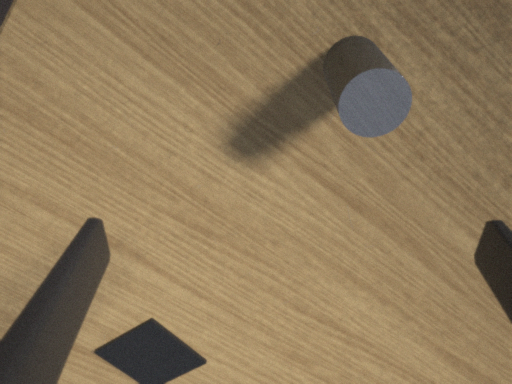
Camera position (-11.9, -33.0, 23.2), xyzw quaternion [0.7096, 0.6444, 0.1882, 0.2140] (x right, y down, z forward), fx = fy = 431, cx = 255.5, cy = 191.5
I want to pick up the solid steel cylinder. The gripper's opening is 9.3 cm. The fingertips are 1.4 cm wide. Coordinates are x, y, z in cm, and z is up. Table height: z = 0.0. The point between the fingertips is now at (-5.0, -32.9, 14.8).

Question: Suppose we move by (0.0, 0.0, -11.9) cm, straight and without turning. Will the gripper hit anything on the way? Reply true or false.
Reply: true
